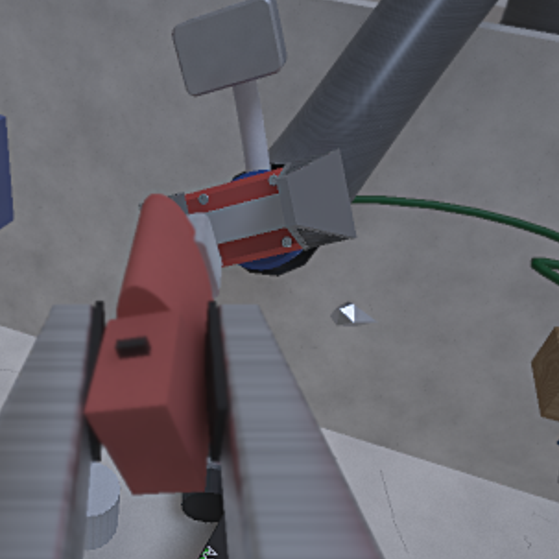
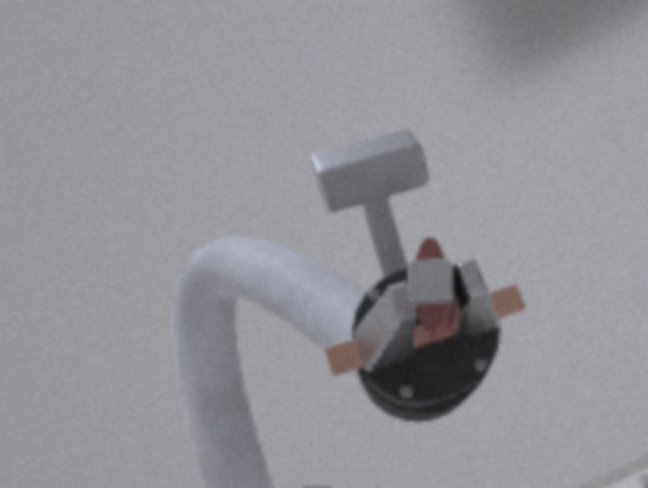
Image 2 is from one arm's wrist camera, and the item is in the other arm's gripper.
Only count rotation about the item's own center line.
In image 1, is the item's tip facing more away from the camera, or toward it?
away
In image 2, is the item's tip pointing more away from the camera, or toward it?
toward
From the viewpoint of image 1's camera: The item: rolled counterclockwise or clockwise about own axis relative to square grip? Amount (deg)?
counterclockwise, 17°
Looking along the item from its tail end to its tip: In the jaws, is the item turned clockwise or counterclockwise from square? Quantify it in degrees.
counterclockwise, 17°
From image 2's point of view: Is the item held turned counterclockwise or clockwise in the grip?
clockwise
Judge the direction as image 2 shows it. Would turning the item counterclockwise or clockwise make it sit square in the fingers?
counterclockwise
